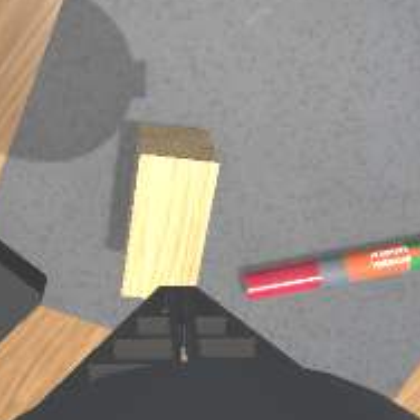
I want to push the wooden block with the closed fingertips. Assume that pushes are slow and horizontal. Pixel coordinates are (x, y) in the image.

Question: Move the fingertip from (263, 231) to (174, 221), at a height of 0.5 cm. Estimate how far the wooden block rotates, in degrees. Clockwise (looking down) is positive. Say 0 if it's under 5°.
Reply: 42
